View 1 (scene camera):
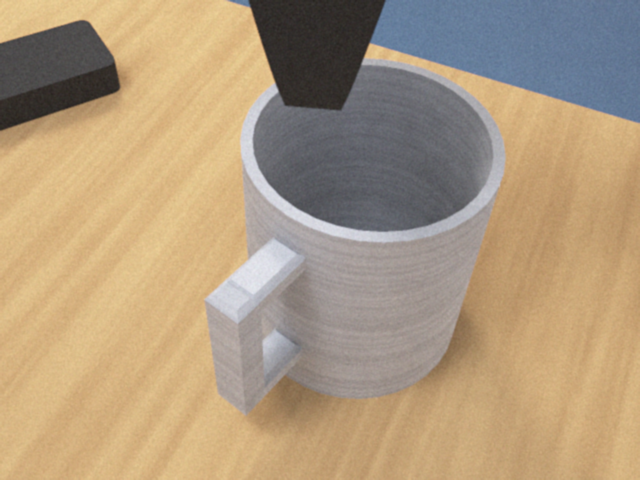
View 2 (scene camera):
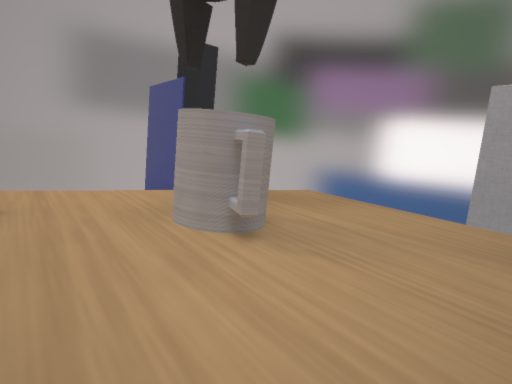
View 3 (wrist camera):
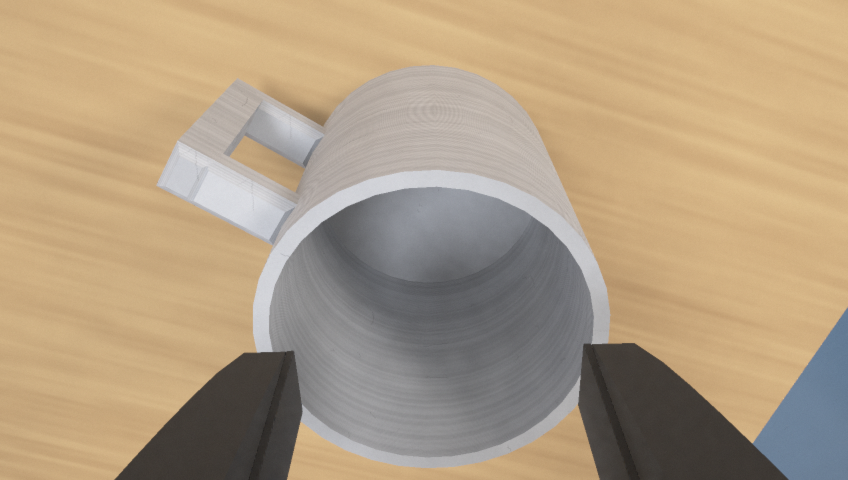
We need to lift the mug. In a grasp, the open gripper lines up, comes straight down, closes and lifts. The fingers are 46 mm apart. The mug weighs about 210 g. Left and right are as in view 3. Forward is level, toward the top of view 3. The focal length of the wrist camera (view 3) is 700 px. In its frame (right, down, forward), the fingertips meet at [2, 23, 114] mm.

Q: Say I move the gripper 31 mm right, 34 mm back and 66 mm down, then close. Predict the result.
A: It's held firmly, and lifts cleanly.

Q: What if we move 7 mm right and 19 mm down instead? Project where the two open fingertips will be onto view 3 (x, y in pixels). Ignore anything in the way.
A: [354, 316] and [599, 309]
